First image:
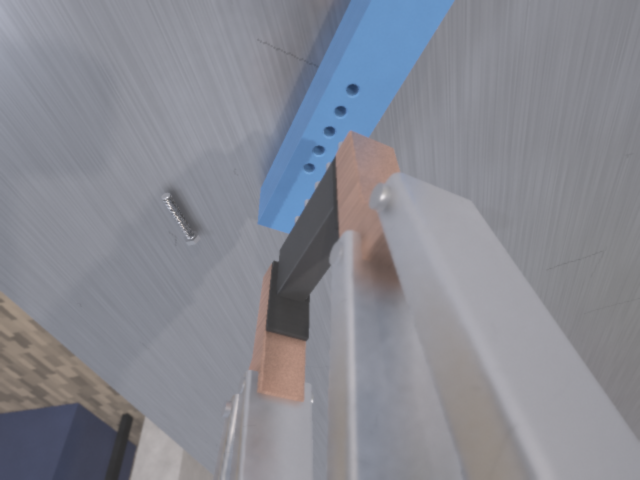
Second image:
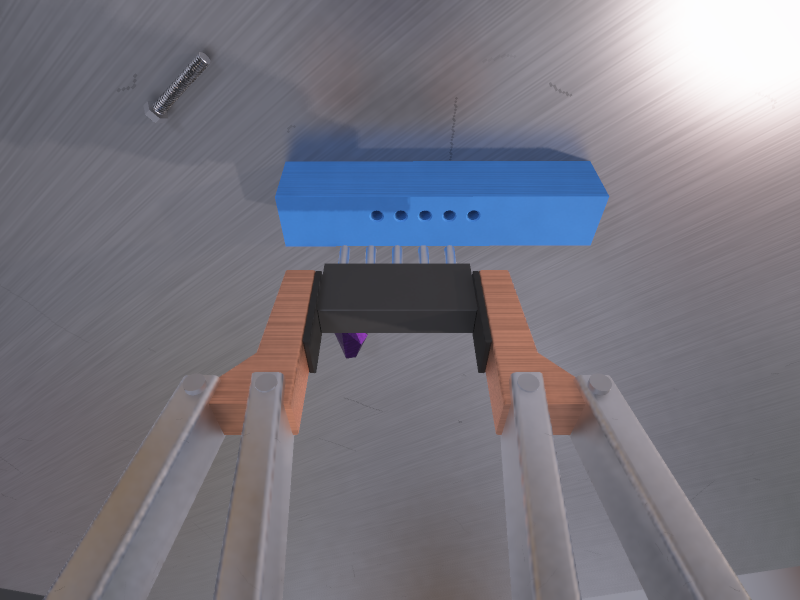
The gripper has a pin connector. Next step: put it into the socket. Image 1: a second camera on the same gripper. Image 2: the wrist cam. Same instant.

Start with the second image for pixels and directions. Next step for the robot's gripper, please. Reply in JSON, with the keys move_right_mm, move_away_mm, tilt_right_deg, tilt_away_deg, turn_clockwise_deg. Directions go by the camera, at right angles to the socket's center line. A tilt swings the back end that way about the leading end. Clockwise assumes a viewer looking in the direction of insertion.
{"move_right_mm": 9.3, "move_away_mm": 0.4, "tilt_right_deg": 0, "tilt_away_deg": 2, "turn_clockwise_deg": 0}
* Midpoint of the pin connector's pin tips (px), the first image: (319, 185)
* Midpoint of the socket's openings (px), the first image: (329, 132)
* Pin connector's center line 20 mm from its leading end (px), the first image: (319, 229)
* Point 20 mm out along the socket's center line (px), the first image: (332, 169)
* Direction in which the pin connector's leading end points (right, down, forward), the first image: [0.00, -0.71, 0.71]
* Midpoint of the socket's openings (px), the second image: (424, 216)
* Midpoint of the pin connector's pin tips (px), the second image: (397, 249)
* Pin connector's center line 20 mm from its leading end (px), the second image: (397, 294)
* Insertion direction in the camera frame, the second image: [-0.01, -0.73, 0.68]
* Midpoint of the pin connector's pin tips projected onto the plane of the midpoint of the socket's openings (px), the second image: (396, 216)
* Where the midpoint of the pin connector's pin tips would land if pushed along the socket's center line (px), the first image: (317, 154)
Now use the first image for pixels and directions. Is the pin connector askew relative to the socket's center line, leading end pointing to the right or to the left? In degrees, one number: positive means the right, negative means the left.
+2
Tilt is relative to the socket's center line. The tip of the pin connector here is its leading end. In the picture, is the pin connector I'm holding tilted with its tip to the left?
No
